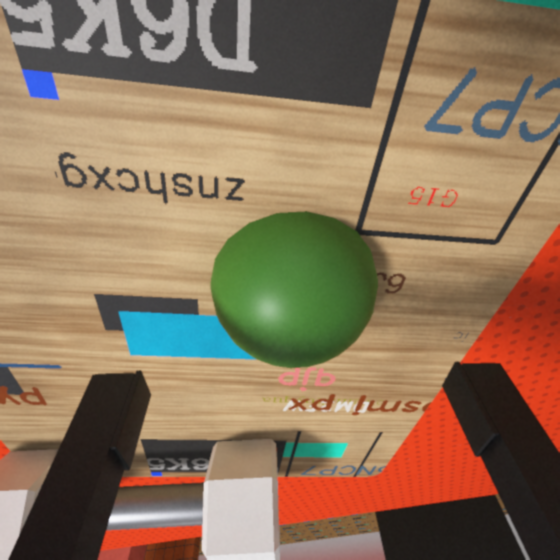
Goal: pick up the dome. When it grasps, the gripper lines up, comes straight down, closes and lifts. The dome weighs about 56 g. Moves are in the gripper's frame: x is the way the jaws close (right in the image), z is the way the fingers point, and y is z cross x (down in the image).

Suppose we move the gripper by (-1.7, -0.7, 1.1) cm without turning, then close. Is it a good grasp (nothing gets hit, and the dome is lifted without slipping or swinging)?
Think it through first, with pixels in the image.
Open fingertips: (98, 342) and (392, 335)
Their height above the table: 3.8 cm
Way in: clear.
Between the pads: nothing. They close 0.2 cm short of it.
Answer: No.
